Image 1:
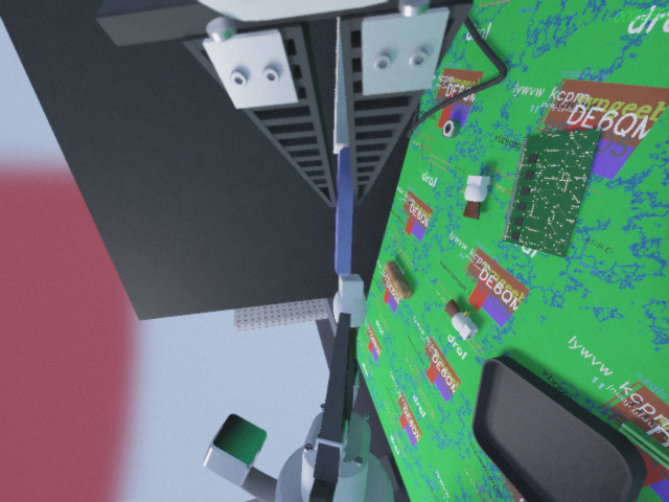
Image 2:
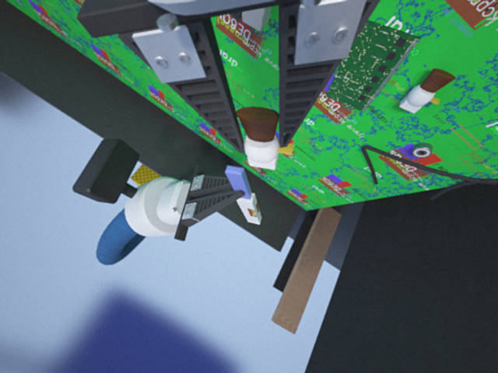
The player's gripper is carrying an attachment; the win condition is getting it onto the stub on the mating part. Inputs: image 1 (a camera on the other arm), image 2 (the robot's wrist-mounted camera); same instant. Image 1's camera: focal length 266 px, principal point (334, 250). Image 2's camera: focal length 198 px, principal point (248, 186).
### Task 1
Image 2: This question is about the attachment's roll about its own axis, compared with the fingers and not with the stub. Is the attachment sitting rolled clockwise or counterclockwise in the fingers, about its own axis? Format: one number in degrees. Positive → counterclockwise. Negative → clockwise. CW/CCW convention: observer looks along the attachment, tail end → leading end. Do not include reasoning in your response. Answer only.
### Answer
-16
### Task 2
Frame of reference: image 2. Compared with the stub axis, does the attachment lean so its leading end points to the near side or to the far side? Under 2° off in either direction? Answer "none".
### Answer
none
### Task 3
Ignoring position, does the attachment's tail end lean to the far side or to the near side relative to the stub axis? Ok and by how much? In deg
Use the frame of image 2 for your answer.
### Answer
far side, 1°
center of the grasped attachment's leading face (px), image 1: (350, 277)
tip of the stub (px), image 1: (342, 273)
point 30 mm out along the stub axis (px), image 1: (340, 332)
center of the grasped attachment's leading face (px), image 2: (263, 160)
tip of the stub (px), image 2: (233, 169)
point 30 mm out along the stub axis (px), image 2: (224, 145)
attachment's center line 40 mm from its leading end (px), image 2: (258, 120)
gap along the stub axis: 7.3 mm
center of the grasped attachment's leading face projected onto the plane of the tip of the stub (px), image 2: (264, 165)
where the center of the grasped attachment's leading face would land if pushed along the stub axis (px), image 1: (351, 264)
